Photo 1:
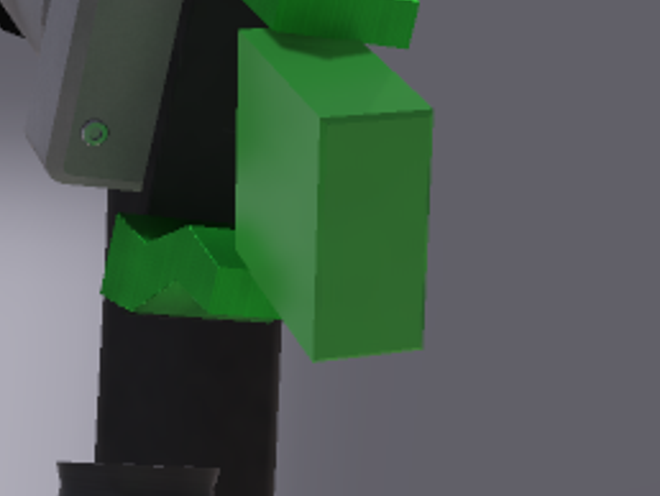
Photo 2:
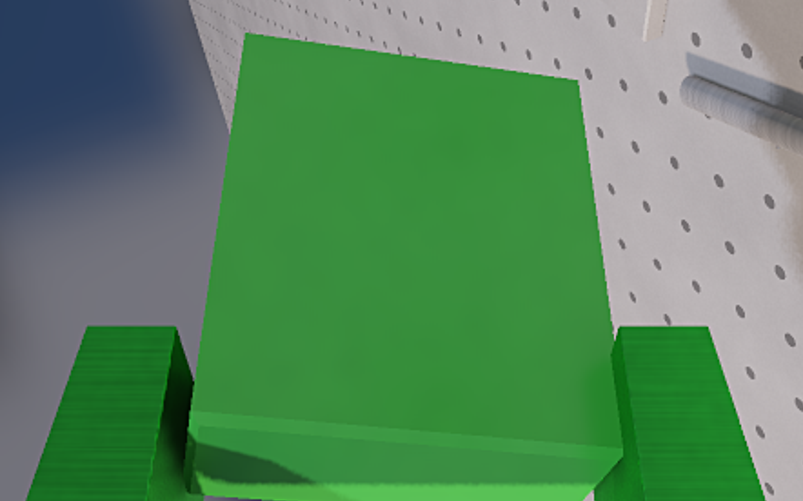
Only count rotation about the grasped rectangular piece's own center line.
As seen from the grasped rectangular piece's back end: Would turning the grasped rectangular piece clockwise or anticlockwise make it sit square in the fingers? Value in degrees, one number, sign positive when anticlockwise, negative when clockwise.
12

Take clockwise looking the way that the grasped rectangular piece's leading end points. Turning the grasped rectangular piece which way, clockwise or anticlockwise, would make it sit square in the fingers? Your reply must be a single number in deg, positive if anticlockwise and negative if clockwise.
12

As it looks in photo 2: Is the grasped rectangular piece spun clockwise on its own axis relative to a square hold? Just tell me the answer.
Yes
